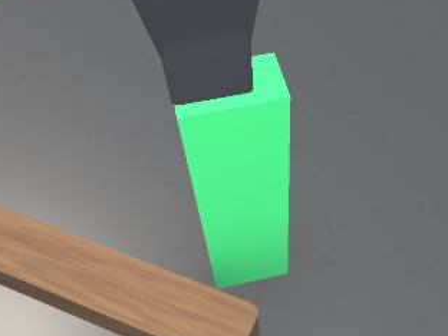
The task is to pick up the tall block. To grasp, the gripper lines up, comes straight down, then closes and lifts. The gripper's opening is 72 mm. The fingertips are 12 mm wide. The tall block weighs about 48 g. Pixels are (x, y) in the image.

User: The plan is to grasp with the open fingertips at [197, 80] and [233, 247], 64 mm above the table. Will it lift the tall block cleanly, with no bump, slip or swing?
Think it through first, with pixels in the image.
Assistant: Way in: clear.
The fingers overlap it by 37 mm from their tips.
Width at the pads: 20 mm
Once gripped, the pads press on it head-on.
Weight: about 48 g
Center of mass: [240, 193], 6 mm horizontally from the middle of where it's gripped
The pads can hold that.
Answer: Yes
